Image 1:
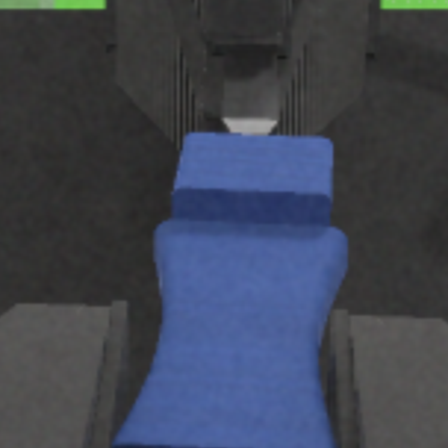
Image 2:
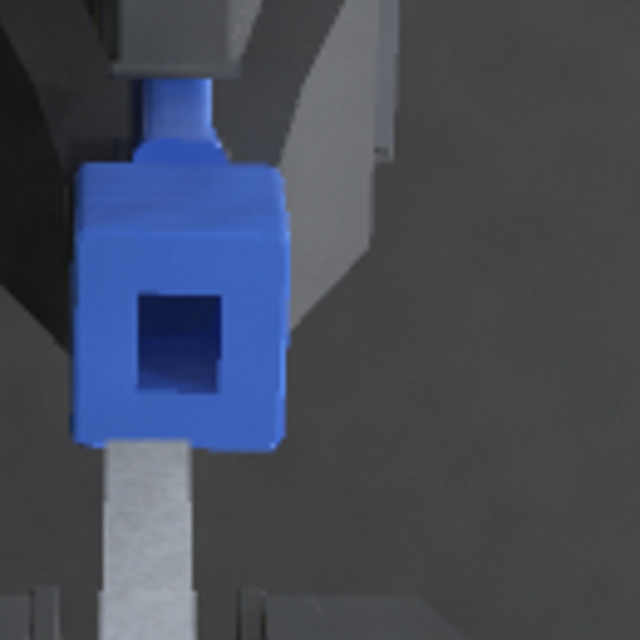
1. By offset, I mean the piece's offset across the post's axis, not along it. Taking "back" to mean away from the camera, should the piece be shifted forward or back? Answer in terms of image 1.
back

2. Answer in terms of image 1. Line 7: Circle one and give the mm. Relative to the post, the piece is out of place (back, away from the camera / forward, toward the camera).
Forward, toward the camera, 1.6 mm

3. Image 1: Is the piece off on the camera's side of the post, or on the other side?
the camera's side

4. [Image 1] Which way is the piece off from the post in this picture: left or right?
right

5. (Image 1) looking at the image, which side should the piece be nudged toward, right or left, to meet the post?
left

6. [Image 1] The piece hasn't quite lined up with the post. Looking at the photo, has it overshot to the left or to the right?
It has overshot to the right.

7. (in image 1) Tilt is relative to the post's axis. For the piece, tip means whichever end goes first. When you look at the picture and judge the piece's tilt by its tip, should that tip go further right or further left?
The tip should go further left.
